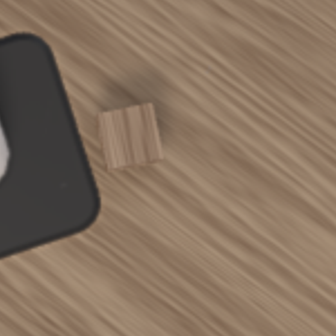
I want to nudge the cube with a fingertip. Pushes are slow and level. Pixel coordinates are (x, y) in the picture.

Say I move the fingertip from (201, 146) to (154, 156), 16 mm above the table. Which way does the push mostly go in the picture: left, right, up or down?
left

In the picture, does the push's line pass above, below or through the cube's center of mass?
Below it

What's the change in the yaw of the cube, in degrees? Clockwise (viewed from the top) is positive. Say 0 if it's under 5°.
16
